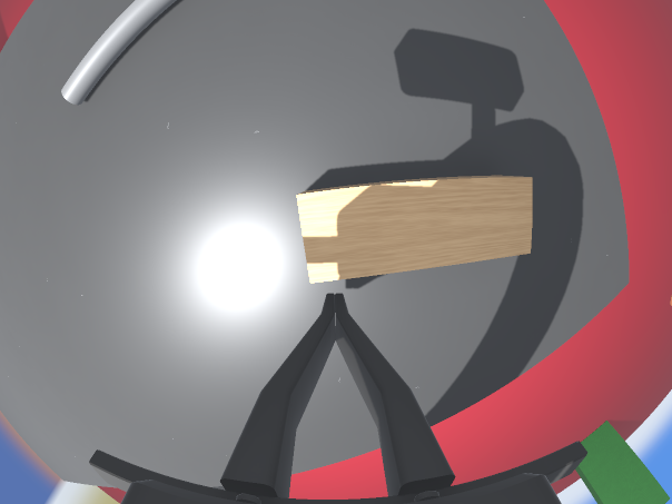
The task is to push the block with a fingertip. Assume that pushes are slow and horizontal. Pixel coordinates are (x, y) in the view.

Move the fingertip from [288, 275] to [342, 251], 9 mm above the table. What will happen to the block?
It slides along with almost no turn.
